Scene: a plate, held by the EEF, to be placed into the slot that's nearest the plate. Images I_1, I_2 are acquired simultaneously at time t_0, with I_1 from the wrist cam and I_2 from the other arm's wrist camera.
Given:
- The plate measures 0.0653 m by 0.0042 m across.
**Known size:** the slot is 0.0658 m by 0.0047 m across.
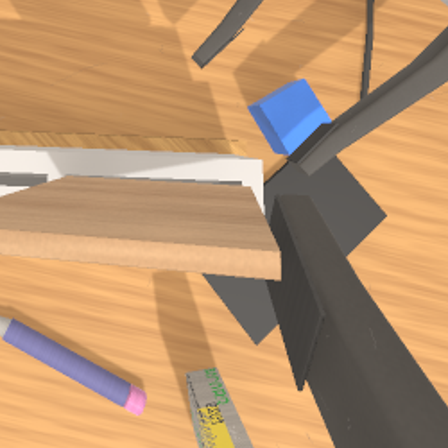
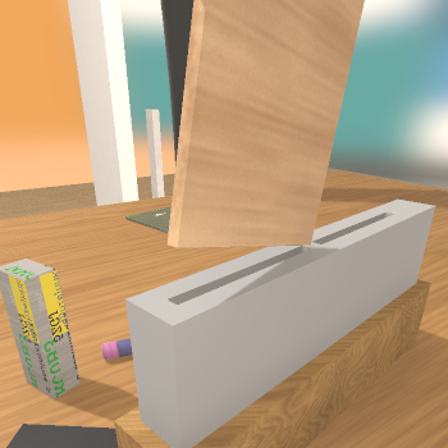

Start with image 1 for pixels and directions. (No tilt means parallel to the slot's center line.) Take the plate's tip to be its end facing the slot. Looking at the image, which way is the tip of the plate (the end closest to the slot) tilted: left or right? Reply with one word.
right
